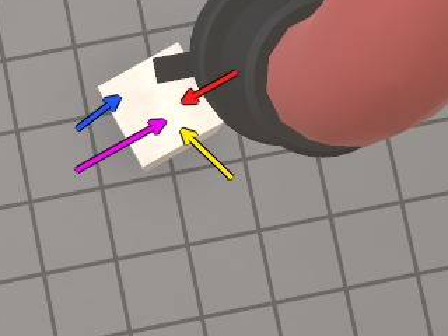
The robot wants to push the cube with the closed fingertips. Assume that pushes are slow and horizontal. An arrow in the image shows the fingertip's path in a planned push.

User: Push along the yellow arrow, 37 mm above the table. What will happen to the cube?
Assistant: It slides along with almost no turn.
